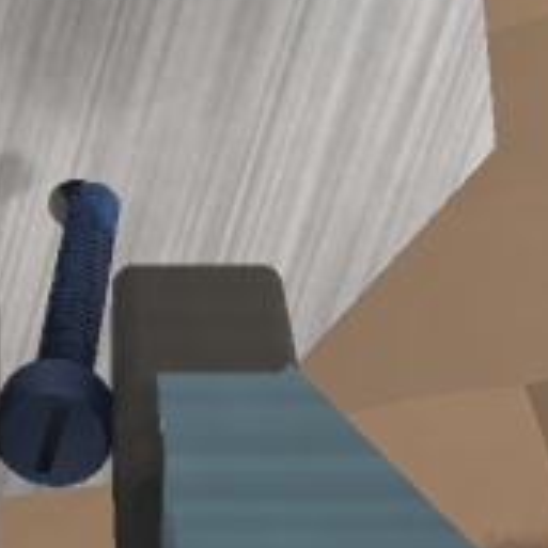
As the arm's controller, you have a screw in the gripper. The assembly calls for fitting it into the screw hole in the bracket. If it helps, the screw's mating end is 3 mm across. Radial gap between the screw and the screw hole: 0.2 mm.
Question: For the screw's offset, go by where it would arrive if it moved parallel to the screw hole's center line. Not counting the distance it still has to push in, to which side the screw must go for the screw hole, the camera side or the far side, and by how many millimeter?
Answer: To the far side, 4.2 mm.
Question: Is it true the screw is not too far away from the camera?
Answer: Yes
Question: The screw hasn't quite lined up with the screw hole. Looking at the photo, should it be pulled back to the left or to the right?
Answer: It should be pulled back to the left.
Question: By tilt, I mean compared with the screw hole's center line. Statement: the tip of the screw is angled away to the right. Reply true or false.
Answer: true
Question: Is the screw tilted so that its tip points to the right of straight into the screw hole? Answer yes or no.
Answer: yes
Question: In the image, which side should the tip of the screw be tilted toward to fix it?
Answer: Left
